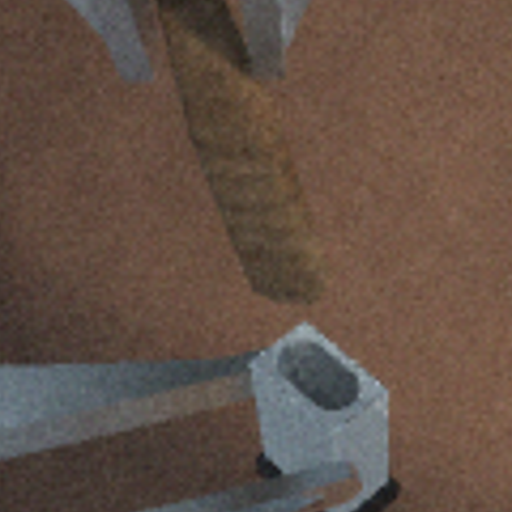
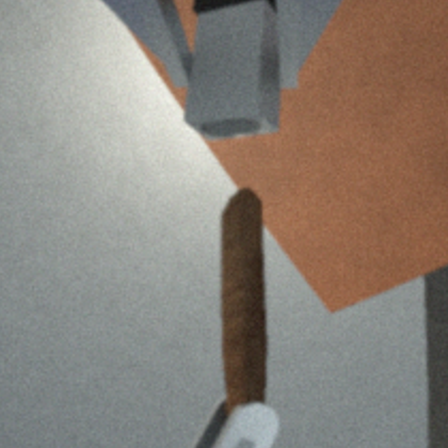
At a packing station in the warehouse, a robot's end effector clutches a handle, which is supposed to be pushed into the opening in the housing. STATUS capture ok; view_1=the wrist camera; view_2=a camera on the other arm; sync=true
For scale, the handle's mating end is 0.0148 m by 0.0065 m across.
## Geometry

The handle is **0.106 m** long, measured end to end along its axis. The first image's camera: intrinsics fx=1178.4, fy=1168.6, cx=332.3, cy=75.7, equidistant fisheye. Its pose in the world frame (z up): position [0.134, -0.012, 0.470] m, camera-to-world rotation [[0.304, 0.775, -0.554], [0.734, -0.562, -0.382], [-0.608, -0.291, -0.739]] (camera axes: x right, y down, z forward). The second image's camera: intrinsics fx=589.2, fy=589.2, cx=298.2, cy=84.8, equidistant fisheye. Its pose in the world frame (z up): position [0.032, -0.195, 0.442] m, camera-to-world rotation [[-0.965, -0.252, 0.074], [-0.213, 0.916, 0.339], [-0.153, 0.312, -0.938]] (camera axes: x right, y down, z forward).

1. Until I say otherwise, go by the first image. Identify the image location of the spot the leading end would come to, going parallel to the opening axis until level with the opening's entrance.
[301, 359]

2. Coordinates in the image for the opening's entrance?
[318, 374]

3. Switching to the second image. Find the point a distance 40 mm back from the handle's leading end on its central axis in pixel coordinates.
[244, 348]

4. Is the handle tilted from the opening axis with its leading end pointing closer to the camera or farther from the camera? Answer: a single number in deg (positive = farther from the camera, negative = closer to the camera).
9

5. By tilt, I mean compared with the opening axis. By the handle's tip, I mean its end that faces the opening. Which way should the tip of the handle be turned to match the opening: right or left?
Right

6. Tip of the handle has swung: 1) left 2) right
1

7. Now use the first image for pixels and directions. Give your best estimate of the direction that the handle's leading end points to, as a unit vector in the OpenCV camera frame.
[0.20, 0.75, 0.62]

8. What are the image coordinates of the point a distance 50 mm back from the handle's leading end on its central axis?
[217, 80]

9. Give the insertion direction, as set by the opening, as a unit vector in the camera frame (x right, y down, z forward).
[0.04, 0.75, 0.66]

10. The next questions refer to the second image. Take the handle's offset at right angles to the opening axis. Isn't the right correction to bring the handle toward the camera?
No

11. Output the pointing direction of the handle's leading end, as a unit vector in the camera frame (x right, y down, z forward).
[-0.06, -0.80, 0.60]

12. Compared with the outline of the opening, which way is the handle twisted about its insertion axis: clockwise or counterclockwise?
It's twisted counterclockwise.

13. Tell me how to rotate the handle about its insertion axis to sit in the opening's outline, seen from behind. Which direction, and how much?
Clockwise, 34 degrees

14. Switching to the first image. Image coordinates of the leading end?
[295, 295]

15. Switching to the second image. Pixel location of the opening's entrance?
[230, 127]

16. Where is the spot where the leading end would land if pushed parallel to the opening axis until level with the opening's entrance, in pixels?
[246, 125]

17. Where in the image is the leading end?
[241, 195]

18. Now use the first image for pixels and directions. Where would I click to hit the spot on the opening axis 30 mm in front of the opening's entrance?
[310, 274]

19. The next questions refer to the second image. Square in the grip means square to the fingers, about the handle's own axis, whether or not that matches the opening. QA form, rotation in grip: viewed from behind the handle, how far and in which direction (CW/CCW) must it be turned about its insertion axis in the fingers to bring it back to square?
14° CCW

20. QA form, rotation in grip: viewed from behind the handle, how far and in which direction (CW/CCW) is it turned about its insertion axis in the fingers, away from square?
14° CW

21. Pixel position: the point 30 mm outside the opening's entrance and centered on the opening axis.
[221, 234]

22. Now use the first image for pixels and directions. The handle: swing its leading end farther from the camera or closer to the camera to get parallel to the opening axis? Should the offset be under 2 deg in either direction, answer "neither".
farther

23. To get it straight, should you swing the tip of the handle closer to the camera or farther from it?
farther
